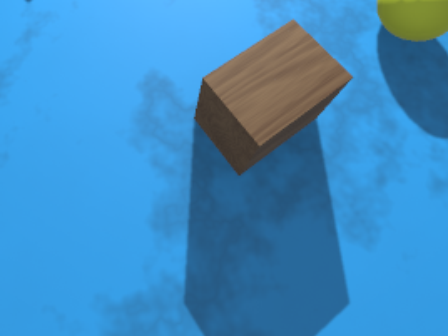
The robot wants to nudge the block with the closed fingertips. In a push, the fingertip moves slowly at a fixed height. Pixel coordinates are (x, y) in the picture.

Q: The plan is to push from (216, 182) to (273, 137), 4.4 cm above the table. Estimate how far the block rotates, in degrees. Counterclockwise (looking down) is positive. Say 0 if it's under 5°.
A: 18
